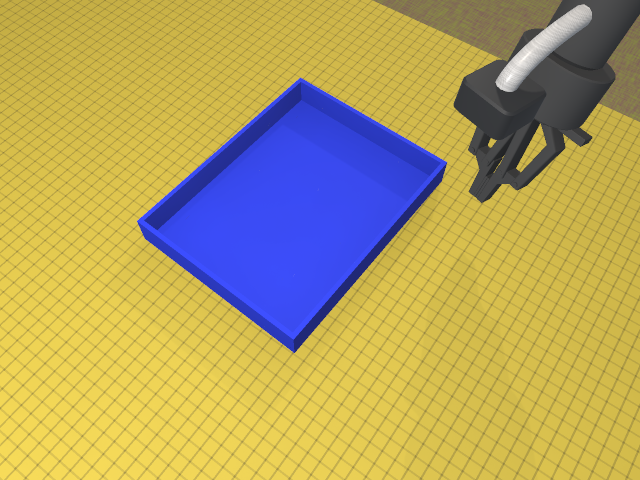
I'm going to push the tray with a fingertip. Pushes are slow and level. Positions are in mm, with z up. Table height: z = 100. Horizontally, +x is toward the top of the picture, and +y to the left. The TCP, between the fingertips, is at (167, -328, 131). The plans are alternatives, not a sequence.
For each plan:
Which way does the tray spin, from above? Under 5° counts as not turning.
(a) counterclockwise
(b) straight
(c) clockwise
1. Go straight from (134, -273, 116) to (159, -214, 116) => b
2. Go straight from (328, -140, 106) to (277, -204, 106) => c
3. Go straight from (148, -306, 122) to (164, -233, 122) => b
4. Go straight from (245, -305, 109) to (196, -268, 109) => c
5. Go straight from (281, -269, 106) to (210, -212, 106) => b
